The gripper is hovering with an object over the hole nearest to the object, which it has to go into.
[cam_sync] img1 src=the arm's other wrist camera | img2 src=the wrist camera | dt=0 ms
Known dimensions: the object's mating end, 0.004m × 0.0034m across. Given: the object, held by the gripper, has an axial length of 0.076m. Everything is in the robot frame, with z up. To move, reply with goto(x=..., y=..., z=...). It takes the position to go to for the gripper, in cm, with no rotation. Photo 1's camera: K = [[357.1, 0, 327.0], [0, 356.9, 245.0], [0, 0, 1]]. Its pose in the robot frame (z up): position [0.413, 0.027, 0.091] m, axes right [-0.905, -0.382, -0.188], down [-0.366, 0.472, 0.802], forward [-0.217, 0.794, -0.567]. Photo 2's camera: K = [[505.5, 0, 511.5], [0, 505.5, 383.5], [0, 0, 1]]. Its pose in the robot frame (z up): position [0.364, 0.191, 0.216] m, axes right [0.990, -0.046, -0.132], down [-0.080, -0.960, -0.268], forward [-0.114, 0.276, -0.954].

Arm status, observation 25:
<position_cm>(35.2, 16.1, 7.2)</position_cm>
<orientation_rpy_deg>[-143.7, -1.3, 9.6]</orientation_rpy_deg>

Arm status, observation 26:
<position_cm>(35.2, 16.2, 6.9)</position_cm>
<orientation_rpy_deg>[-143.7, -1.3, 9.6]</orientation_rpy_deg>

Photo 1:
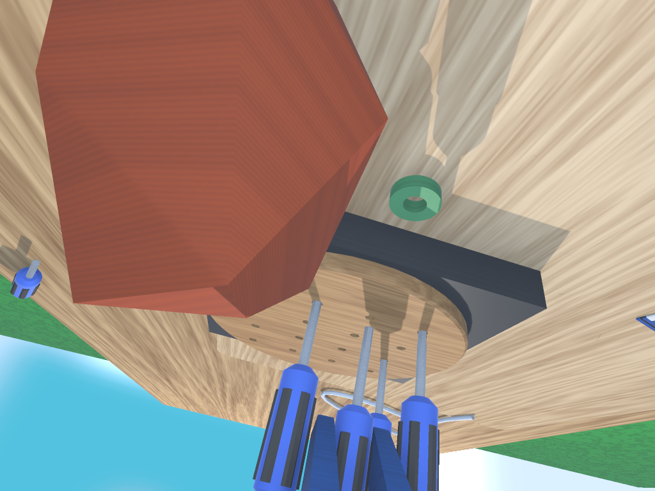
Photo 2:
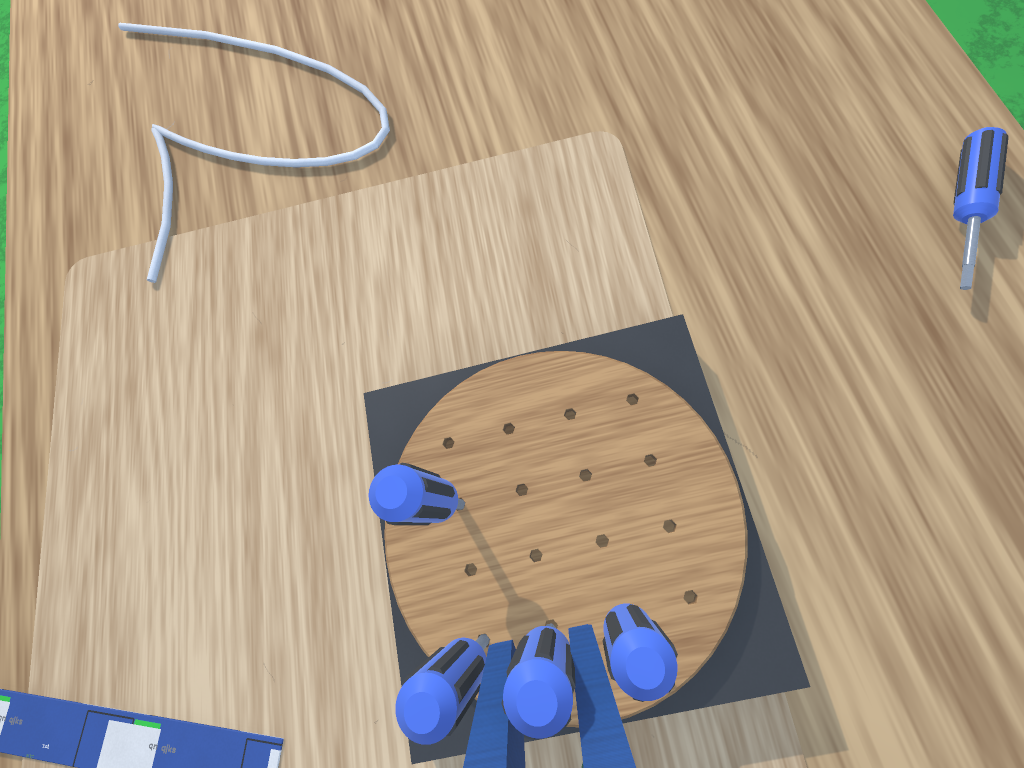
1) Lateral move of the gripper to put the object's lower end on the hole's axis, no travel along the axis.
goto(x=35.2, y=16.2, z=6.9)

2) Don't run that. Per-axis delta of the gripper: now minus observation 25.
(0.0, 0.1, -0.3)
